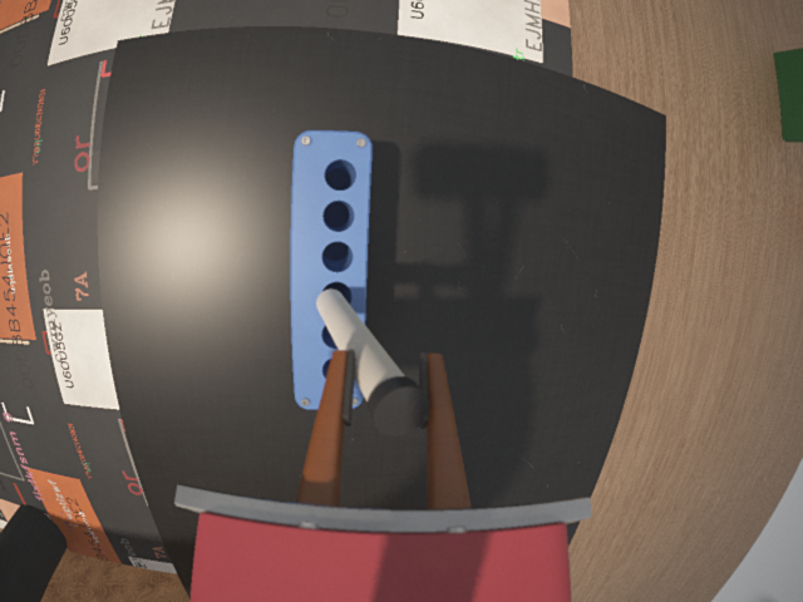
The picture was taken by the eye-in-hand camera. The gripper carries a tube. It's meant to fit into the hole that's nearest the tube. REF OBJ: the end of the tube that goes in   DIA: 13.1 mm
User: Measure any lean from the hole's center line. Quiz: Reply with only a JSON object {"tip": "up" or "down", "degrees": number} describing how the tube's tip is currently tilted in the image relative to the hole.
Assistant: {"tip": "up", "degrees": 5}
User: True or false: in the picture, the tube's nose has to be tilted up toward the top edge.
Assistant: False
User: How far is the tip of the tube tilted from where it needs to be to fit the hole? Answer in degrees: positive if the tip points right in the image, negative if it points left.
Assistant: -11°
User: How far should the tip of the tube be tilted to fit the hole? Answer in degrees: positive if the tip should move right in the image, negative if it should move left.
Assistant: +11°
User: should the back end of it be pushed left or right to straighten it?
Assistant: left
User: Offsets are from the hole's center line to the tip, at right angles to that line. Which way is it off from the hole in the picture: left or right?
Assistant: Left
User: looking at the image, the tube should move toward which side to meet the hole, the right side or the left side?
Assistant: the right side
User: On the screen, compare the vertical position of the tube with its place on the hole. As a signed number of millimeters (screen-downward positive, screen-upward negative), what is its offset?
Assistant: +1.5 mm
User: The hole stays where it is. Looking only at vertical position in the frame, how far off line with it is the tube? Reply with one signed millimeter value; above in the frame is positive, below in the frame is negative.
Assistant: -1.5 mm
